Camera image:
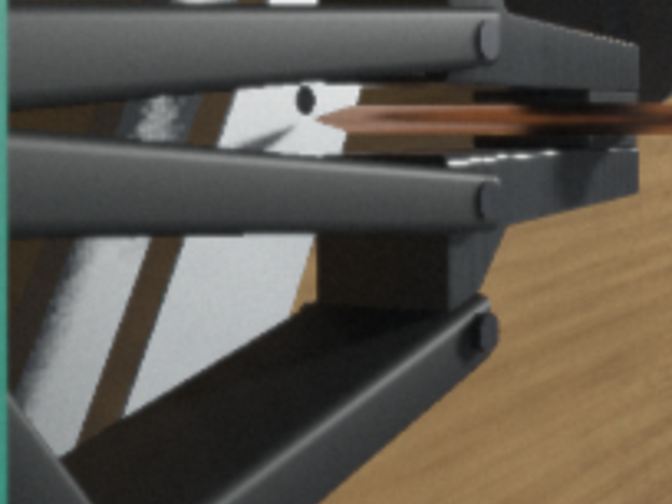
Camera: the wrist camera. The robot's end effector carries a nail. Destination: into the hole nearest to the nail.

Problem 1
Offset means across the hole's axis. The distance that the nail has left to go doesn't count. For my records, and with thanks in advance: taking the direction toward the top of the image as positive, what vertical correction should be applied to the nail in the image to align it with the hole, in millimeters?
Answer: +3.1 mm
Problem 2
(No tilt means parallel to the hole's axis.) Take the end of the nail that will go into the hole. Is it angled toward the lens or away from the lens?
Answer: Toward the lens
